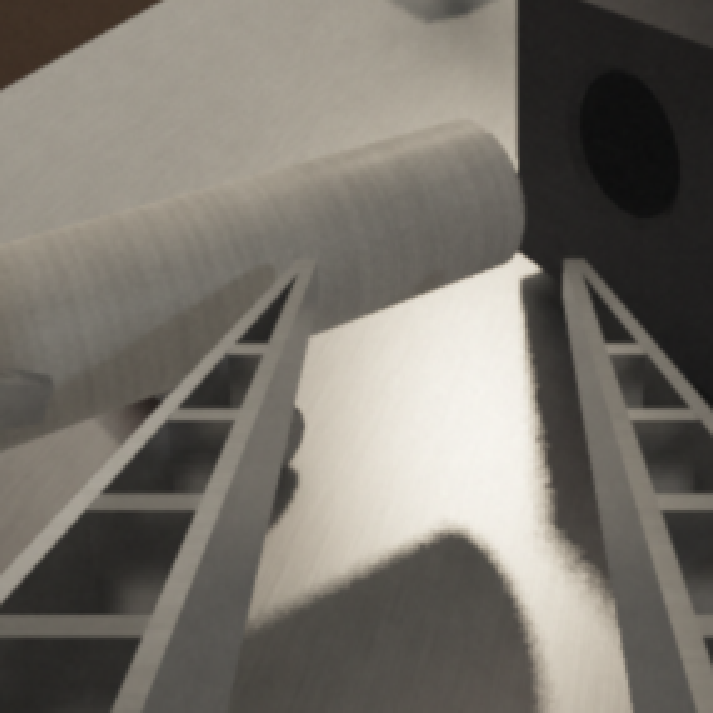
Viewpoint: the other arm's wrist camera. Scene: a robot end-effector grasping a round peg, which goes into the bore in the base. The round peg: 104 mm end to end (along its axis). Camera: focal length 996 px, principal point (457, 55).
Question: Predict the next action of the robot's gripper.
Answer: It's lined up and straight, so slide it straight in.
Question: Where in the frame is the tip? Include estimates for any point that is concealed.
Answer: (487, 189)
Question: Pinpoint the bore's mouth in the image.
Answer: (619, 147)
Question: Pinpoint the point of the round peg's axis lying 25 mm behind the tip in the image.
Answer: (364, 228)
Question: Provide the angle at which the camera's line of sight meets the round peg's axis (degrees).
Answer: 61°
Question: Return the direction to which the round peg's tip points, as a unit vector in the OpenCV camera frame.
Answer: [0.84, -0.20, 0.50]
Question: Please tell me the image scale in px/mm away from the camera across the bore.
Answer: 3.1
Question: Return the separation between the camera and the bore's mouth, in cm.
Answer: 19.9 cm
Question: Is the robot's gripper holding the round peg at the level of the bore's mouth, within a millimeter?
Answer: No
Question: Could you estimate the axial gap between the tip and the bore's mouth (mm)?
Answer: 31 mm
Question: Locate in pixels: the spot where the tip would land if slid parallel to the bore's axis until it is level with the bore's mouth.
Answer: (619, 147)
